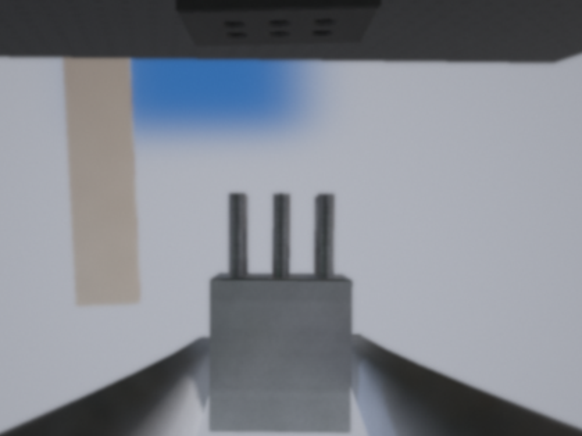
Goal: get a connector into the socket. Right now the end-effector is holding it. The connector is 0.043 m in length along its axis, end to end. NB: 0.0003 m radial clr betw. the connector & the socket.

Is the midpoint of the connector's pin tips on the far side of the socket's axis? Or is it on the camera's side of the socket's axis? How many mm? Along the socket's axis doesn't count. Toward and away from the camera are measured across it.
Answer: far side, 0.1 mm
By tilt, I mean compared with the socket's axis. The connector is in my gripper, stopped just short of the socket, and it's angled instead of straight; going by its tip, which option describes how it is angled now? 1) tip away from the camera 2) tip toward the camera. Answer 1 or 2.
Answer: 1
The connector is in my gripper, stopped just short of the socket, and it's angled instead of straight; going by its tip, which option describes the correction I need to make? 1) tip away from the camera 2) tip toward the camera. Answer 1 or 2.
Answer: 2
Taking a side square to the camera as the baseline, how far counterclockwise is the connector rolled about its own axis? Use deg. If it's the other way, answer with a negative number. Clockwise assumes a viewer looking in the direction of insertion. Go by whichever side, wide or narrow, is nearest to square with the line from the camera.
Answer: 0
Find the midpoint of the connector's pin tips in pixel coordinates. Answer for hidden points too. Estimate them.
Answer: (281, 195)
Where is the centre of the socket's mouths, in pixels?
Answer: (278, 29)
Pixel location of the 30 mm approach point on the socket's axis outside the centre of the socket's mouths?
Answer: (281, 194)
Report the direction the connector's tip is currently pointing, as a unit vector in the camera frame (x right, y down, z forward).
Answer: [0.01, -1.00, -0.05]
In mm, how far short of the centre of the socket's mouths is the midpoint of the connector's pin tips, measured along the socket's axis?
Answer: 30.0 mm
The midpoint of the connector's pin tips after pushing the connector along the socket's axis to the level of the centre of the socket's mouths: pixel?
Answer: (278, 29)
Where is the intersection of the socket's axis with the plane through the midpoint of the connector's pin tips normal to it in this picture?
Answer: (281, 195)
